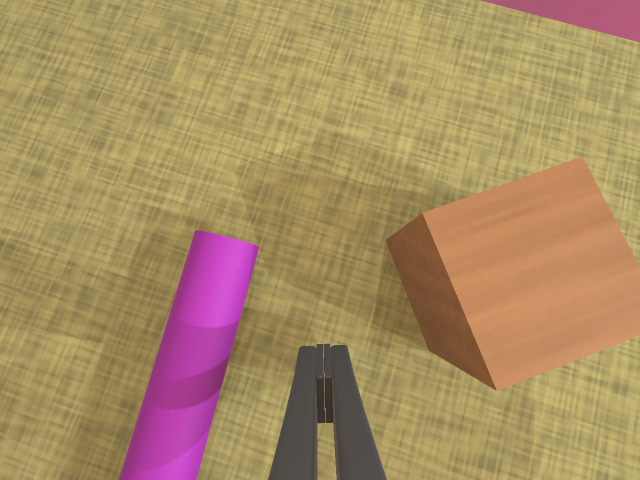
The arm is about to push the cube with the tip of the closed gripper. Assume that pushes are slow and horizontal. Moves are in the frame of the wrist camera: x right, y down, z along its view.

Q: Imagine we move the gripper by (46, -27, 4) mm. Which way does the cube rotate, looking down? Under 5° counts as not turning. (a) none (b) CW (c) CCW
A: a

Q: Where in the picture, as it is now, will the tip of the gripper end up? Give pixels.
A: (437, 291)

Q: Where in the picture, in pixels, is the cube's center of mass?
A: (491, 271)
